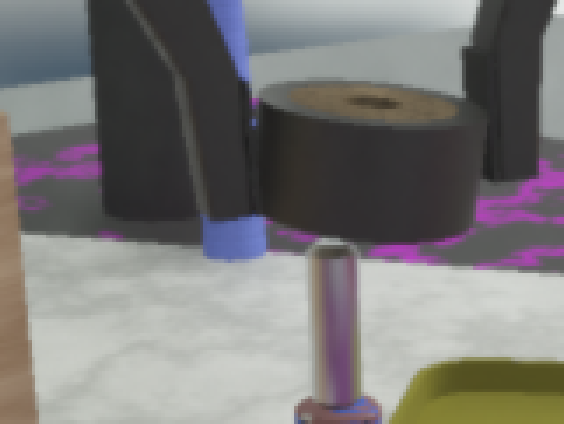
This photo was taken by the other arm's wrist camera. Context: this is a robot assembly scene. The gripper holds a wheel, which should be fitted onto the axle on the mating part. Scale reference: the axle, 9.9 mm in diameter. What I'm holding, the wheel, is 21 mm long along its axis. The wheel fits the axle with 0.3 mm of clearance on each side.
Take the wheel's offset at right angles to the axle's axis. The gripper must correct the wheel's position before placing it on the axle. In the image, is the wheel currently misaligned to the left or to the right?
To the right
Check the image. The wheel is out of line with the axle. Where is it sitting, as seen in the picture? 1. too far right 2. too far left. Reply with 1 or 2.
1
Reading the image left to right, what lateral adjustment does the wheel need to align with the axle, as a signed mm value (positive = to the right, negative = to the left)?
-5.8 mm
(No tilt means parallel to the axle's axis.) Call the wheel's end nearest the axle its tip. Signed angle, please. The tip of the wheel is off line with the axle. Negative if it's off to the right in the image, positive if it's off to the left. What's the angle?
7°
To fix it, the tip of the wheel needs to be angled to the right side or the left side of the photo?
It needs to be angled to the right side.
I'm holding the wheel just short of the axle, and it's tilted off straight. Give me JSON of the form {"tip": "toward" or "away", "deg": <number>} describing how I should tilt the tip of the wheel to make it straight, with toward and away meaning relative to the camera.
{"tip": "toward", "deg": 2}
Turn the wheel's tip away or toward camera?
toward
